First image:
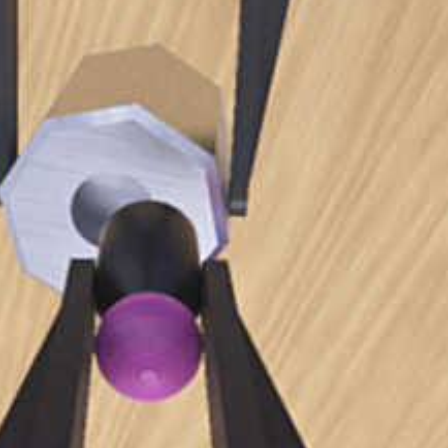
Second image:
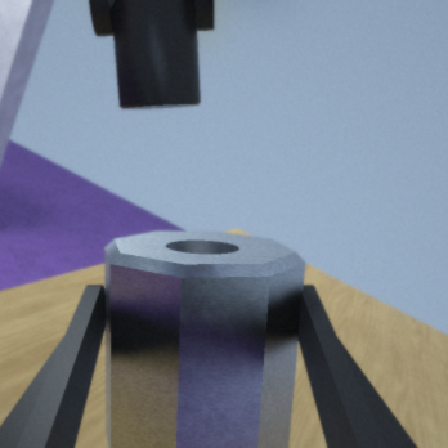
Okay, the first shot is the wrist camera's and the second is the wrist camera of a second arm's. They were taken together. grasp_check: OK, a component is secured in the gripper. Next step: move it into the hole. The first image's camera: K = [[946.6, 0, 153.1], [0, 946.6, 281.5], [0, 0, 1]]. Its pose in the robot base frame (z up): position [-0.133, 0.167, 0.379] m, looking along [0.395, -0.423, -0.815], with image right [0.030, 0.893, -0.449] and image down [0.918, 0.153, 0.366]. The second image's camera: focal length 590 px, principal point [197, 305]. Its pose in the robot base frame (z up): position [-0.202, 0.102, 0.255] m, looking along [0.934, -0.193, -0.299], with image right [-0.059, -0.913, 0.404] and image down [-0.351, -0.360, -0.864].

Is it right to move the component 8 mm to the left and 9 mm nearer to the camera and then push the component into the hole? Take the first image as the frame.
Not yet. That move goes the wrong way. Swing the component's tail end 5.1° to the left, pivoting on its leading end. Move the component 8 mm to the left and 9 mm further from the camera. Then push it straight in.
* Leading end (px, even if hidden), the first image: [148, 244]
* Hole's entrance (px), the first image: [112, 212]
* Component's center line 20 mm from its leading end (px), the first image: [148, 303]
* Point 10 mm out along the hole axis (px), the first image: [105, 233]
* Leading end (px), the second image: [160, 107]
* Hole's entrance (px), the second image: [202, 246]
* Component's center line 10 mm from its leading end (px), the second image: [156, 52]
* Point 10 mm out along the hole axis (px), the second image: [204, 202]
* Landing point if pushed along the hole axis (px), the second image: [157, 251]
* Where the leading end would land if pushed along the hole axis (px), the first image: [163, 179]
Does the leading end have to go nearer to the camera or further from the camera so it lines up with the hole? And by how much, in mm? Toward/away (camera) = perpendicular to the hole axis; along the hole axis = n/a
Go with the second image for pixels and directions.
7 mm further
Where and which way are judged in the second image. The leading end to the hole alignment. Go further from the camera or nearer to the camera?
Further
